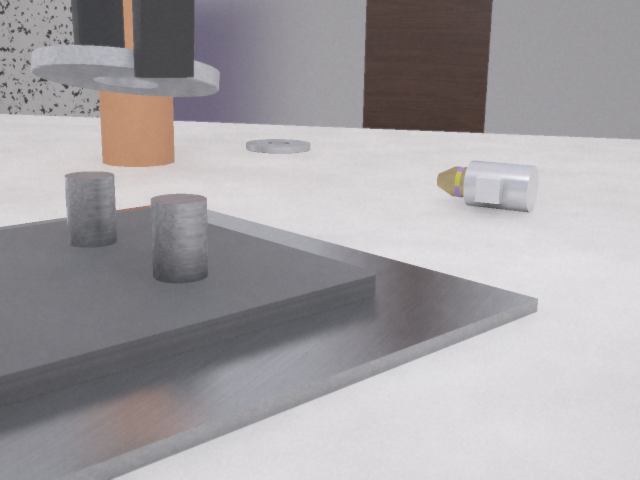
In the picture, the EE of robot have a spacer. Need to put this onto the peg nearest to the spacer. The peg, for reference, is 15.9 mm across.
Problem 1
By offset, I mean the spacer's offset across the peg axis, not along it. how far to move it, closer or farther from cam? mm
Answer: farther, 10.6 mm
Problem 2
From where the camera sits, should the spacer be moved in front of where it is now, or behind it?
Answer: behind
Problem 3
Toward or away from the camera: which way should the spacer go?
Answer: Away from the camera
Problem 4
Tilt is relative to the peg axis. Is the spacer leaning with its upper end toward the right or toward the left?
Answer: Its upper end is leaning toward the right.
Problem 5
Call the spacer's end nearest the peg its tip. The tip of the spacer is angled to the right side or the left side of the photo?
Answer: It is angled to the left side.
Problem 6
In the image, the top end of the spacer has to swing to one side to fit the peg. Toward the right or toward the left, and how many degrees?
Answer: Toward the left, 5°
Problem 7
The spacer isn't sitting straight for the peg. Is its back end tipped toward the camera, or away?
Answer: Away
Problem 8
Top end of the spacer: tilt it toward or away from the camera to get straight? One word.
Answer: toward
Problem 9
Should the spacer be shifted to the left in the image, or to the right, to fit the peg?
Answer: It should be shifted to the right.
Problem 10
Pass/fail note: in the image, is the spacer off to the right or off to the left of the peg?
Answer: Off to the left
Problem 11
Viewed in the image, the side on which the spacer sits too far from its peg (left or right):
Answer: Left
